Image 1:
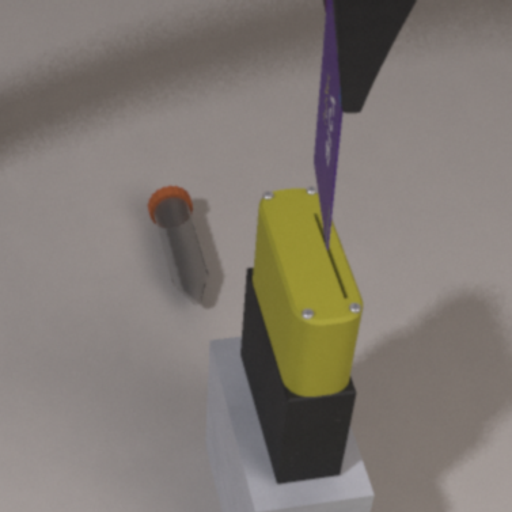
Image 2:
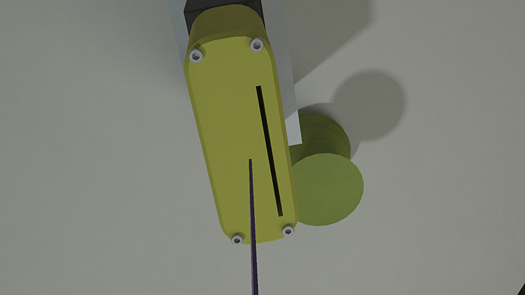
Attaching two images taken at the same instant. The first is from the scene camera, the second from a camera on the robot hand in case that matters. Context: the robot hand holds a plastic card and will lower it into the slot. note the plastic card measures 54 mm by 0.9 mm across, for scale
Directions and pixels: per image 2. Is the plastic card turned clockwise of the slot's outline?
Yes.

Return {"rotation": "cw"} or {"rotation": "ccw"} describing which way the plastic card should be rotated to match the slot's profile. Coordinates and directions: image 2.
{"rotation": "ccw"}

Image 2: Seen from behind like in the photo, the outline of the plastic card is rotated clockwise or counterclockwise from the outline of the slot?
clockwise

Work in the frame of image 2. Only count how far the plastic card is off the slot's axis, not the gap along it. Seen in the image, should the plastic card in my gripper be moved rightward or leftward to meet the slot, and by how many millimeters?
Rightward, 10.1 mm

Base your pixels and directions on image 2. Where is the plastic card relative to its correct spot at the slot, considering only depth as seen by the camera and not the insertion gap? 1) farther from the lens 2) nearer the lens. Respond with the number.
1

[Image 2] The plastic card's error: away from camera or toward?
Away from the camera.

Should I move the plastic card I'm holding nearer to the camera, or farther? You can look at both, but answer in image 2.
I should move it nearer.

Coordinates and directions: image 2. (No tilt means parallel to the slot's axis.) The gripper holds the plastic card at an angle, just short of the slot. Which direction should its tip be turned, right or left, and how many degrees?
Left, 2 degrees
